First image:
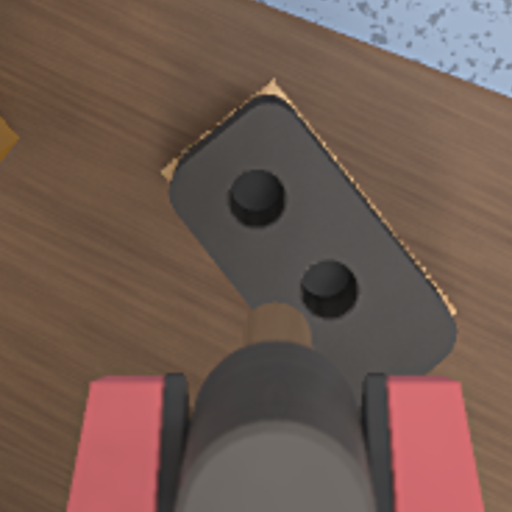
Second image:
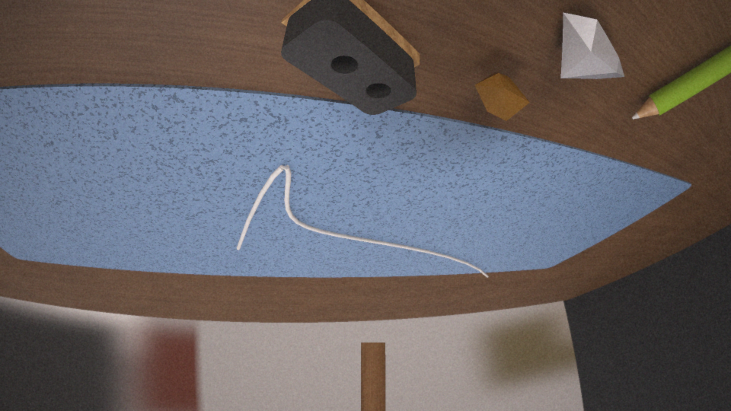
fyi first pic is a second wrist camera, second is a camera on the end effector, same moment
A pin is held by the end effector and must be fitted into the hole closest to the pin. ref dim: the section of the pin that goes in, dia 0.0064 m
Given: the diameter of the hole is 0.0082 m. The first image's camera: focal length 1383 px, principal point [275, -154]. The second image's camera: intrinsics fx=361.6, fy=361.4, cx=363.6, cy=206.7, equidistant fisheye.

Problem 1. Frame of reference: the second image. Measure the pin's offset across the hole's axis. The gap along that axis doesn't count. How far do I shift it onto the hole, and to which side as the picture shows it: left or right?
1.3 mm to the right

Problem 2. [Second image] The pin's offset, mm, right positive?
-1.3 mm

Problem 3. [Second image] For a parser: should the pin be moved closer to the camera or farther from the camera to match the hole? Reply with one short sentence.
It should be moved closer to the camera.

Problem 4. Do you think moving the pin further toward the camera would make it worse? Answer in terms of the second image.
No
